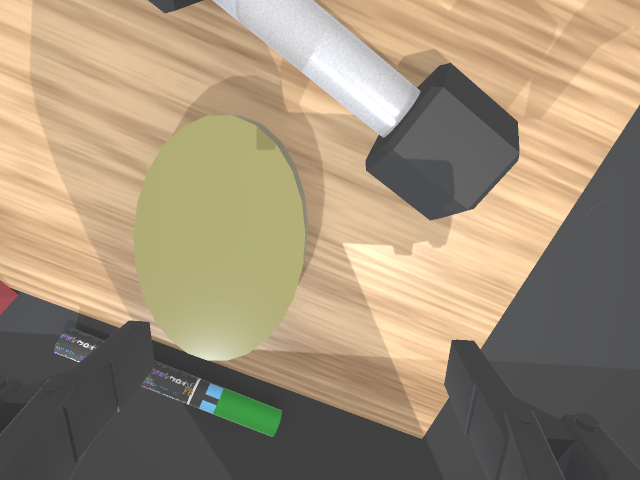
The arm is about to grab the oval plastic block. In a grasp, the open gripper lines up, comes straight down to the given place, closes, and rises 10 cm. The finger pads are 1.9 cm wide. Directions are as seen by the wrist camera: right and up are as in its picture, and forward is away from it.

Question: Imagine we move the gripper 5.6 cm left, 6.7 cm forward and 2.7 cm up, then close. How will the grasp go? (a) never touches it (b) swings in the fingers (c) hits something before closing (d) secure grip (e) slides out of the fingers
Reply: c

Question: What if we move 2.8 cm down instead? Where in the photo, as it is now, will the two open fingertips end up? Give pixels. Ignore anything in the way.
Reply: (152, 422) and (447, 442)

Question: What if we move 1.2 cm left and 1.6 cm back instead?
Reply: (93, 358) and (426, 379)

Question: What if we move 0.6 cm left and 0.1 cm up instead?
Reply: (136, 342) and (430, 360)
